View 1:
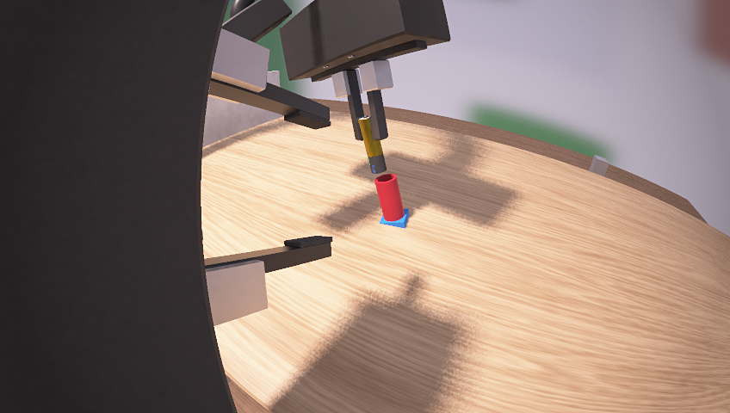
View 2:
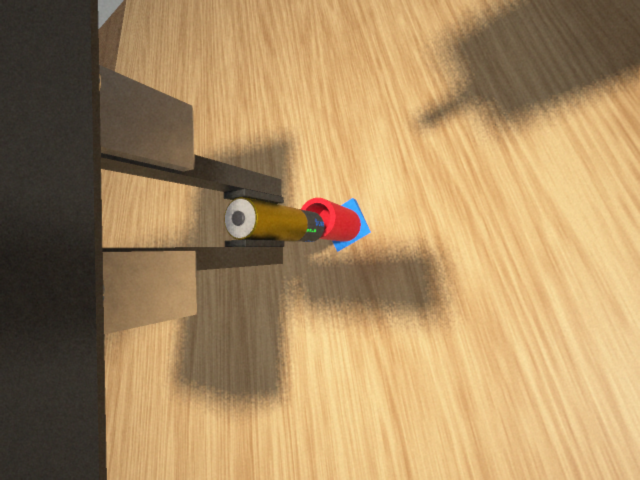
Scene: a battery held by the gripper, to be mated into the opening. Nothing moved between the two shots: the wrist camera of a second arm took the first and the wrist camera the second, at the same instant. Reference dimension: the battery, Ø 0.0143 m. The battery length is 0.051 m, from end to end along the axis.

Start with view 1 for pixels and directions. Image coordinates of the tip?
[379, 171]
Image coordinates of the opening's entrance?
[385, 178]
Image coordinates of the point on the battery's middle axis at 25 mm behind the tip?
[372, 144]
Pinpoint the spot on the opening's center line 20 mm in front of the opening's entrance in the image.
[380, 157]
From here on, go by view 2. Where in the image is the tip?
[311, 226]
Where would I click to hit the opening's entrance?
[316, 217]
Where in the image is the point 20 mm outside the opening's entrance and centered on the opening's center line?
[296, 212]
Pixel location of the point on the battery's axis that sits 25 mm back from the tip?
[281, 223]
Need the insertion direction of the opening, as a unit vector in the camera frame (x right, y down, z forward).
[0.41, 0.02, 0.91]
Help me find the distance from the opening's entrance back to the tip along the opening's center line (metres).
0.0070
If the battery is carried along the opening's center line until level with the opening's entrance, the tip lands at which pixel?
[317, 228]
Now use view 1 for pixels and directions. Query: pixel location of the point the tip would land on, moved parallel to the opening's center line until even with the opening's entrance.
[380, 177]
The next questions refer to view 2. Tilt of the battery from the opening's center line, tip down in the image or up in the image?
Up
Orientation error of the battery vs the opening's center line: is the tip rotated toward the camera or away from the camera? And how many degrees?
1° toward
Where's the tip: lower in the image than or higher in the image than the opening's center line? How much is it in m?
0.0048 m lower
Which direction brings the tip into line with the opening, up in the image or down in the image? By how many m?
0.0048 m up
